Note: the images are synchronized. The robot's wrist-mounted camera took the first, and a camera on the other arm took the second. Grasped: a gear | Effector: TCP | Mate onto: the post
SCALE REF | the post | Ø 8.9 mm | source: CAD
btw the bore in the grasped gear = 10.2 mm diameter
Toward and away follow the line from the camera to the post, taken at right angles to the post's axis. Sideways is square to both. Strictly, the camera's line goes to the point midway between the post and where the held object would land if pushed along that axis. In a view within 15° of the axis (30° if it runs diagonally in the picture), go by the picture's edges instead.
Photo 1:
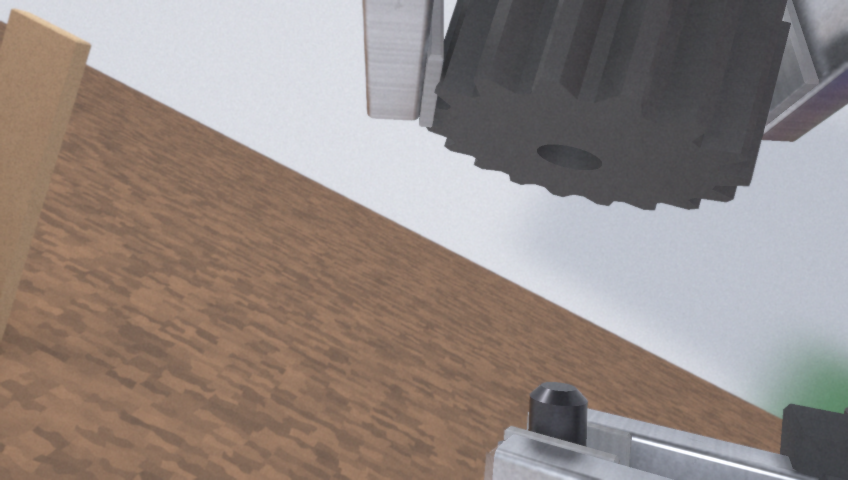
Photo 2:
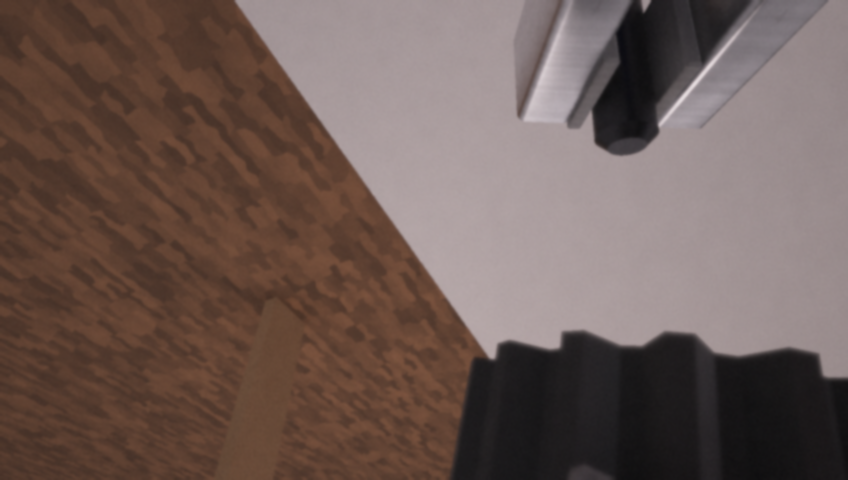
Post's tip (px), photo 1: (558, 386)
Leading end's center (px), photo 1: (568, 157)
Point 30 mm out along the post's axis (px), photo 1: (564, 197)
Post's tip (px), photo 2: (627, 147)
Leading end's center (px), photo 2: (668, 410)
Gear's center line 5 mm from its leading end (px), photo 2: (668, 453)
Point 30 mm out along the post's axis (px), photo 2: (650, 358)
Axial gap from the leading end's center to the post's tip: 36 mm
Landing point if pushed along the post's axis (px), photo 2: (637, 144)
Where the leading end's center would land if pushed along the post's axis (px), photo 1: (561, 388)
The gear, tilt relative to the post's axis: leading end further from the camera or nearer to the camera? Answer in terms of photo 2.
Further
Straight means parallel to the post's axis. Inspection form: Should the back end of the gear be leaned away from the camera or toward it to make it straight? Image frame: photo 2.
The back end should be leaned 15.0° away from the camera.
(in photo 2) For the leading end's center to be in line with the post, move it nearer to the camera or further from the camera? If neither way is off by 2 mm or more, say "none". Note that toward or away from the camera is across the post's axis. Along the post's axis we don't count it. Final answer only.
none
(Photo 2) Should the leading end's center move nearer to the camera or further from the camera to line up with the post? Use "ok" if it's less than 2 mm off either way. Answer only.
ok
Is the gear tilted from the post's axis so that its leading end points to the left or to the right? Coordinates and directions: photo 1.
Left
